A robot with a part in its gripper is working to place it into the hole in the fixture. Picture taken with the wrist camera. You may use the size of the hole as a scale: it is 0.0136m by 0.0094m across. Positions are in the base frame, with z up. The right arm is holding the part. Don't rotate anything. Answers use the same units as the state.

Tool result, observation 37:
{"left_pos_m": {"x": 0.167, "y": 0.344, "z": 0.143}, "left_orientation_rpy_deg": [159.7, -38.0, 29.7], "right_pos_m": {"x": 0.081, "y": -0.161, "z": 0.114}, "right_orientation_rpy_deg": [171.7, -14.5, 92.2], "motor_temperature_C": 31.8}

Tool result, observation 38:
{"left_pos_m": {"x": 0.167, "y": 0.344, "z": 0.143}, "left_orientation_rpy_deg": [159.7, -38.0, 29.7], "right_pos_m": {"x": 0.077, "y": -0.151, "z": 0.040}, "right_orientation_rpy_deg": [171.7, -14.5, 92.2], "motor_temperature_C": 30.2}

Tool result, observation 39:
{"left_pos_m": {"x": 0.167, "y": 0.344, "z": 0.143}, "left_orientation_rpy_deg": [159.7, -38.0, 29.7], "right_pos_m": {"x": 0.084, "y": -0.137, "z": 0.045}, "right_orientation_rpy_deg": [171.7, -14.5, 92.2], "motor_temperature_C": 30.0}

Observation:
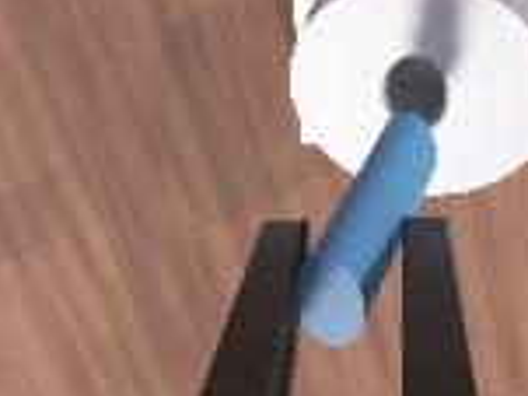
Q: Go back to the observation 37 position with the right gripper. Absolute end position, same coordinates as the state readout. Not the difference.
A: {"x": 0.081, "y": -0.161, "z": 0.114}

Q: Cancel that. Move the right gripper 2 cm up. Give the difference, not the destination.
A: {"x": 0.000, "y": 0.000, "z": 0.020}
